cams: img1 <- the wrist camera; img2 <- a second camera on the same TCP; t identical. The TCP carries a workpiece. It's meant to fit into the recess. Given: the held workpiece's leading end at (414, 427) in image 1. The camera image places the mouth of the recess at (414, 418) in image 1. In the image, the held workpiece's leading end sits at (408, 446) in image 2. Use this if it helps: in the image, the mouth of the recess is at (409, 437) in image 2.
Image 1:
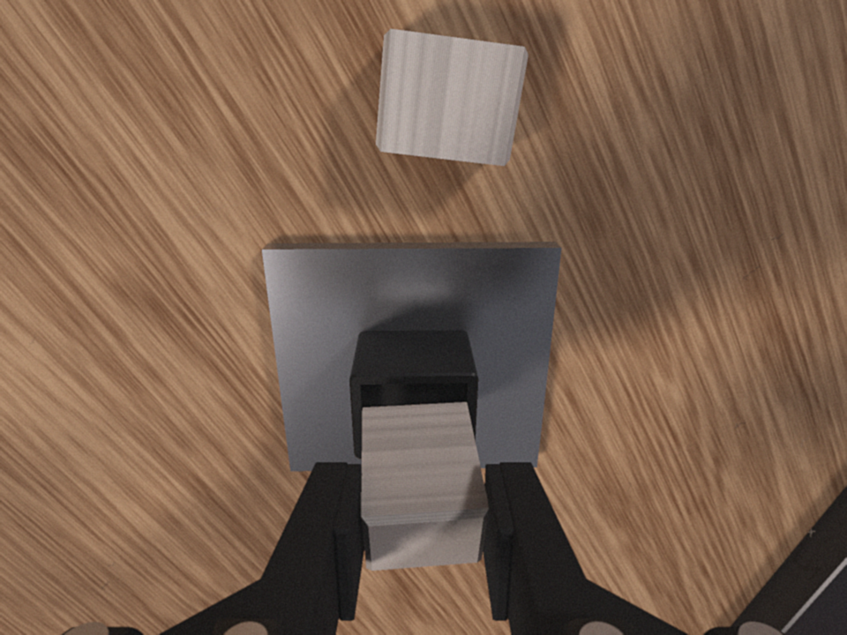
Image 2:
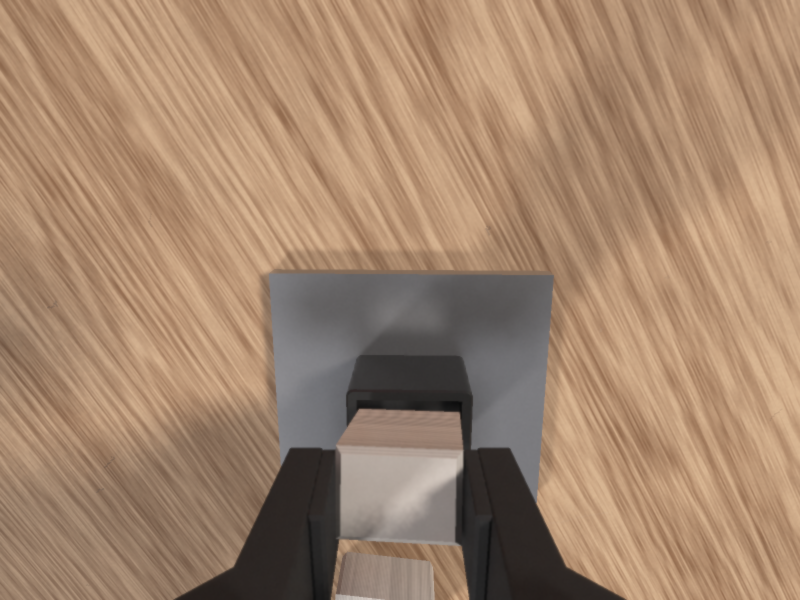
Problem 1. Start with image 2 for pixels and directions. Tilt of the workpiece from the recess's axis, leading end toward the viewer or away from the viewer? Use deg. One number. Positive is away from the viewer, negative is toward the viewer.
12.0
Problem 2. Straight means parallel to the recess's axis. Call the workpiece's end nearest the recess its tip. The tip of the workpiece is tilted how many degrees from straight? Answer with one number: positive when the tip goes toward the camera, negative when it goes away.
-12.0°
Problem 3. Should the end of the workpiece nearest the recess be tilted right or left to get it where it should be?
left
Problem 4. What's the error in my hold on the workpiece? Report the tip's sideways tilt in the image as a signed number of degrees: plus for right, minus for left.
3.7°
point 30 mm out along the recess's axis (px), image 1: (416, 542)
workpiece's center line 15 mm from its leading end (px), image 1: (421, 496)
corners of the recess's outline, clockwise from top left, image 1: (360, 384), (467, 383), (464, 450), (363, 452)
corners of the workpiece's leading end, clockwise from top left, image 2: (365, 412), (454, 415), (452, 480), (364, 476)
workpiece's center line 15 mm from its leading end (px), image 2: (402, 475)
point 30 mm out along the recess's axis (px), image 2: (407, 545)
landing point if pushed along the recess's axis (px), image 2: (409, 438)
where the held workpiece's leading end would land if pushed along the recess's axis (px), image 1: (414, 418)
